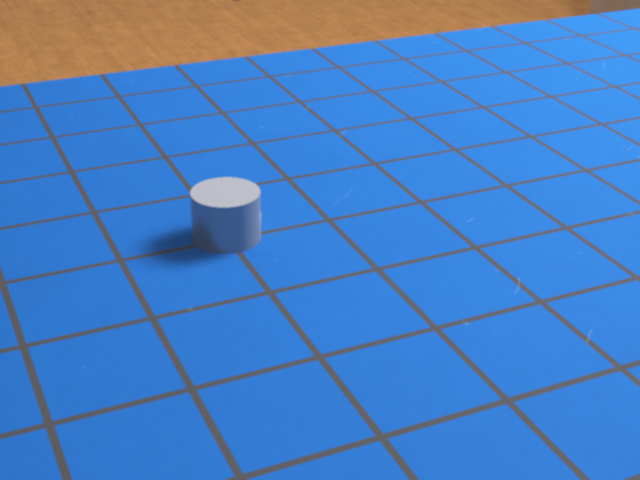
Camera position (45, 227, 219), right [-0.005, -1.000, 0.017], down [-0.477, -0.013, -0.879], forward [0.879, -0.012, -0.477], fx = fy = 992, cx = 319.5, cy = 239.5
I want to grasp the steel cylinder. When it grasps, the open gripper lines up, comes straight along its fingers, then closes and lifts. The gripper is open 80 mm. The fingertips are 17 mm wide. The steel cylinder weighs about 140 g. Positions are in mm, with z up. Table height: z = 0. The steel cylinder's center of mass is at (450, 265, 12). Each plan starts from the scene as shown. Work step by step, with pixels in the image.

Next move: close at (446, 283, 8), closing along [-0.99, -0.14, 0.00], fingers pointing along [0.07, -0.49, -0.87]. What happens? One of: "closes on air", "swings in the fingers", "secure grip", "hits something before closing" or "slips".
Open fingertips: (183, 188) and (189, 269)
Their height above the table: 8 mm
Way in: clear.
The fingers overlap it by 9 mm from their tips.
They meet a corner or a slope.
That's too steep for friction to hold.
Answer: slips

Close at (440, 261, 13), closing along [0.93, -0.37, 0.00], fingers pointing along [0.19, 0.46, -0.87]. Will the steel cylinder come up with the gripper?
Open fingertips: (190, 264) and (269, 188)
Their height above the table: 13 mm
Way in: clear.
The fingers overlap it by 13 mm from their tips.
Width at the pads: 31 mm
Once gripped, the pads press on it about 5° from head-on.
Weight: about 140 g
Center of mass: (226, 214)
The pads can hold that.
Answer: Yes.

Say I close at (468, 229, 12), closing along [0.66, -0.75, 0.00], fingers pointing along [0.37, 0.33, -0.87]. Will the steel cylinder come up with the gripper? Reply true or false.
Open fingertips: (237, 223) and (365, 175)
Their height above the table: 12 mm
Way in: a finger hits the steel cylinder at (244, 205).
Answer: false

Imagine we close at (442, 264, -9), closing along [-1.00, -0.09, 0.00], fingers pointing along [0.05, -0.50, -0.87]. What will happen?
Open fingertips: (225, 223) and (228, 309)
Their height above the table: -9 mm
Way in: a finger hits the table at (195, 202).
Answer: A finger hits the table on the way in.

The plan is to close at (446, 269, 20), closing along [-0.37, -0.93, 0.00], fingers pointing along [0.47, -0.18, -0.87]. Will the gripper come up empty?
Open fingertips: (138, 187) and (297, 219)
Their height above the table: 20 mm
Way in: clear.
The fingers overlap it by 9 mm from their tips.
Width at the pads: 31 mm
Once gripped, the pads press on it head-on.
Weight: about 140 g
Center of mass: (226, 214)
The pads can hold that.
Answer: No.

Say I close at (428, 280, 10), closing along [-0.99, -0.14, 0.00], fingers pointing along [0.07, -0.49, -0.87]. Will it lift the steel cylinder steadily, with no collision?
Open fingertips: (185, 200) and (191, 287)
Their height above the table: 10 mm
Way in: clear.
The fingers overlap it by 10 mm from their tips.
They only catch its edge, so the first finger pushes it aside.
Answer: No
